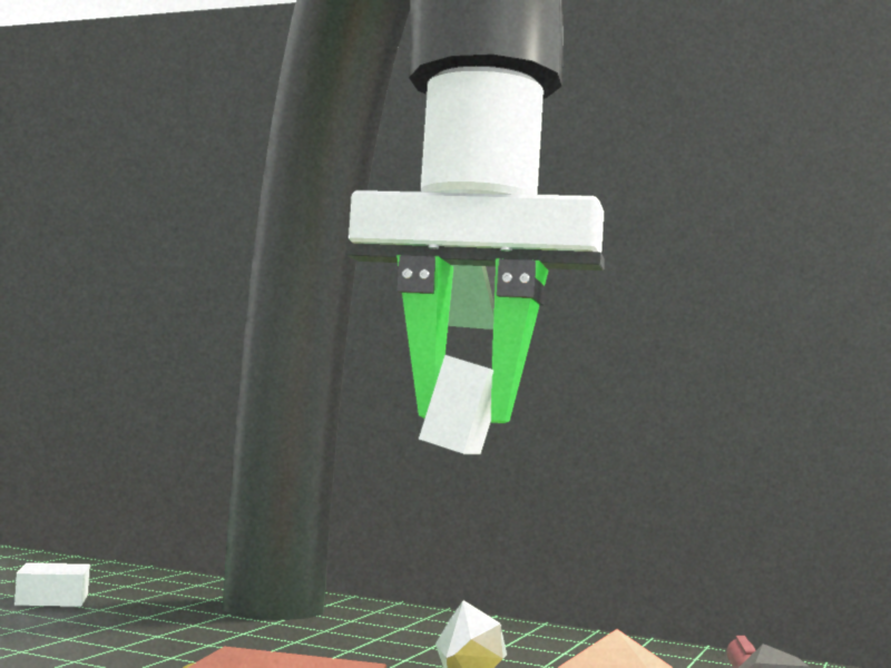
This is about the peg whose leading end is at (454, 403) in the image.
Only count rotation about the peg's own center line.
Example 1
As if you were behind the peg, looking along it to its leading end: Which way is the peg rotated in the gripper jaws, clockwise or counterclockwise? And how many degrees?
Counterclockwise, 14°
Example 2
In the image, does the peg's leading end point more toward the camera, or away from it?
Toward
